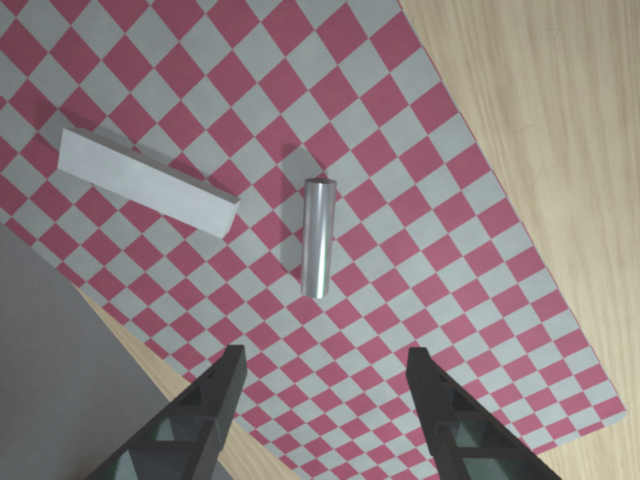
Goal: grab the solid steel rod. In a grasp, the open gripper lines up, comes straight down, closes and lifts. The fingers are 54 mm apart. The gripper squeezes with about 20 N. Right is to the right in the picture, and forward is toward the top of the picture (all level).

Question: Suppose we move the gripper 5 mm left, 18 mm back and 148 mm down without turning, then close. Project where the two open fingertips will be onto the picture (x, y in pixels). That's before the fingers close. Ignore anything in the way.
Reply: [287, 245] and [353, 246]

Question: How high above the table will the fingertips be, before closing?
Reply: 24 mm

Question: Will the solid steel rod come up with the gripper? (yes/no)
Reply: no
